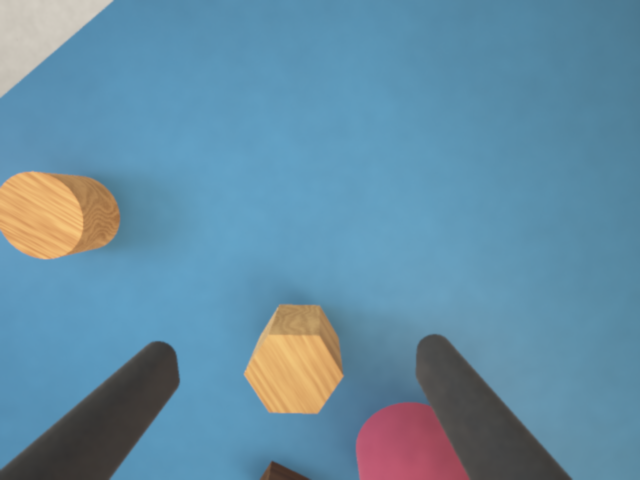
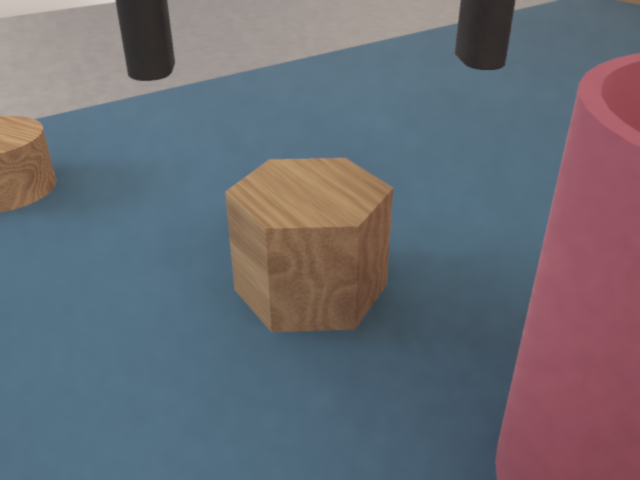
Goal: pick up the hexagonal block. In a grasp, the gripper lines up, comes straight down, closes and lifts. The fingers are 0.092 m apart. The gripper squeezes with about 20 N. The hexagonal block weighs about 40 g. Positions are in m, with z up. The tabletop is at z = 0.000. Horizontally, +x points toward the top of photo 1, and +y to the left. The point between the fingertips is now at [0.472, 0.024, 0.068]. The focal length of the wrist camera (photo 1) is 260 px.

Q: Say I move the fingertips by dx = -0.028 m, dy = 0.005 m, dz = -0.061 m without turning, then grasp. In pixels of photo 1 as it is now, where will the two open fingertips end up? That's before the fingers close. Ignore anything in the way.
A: [226, 344] and [370, 340]

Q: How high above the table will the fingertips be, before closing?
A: 0.007 m

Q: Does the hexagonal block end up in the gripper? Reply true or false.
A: true
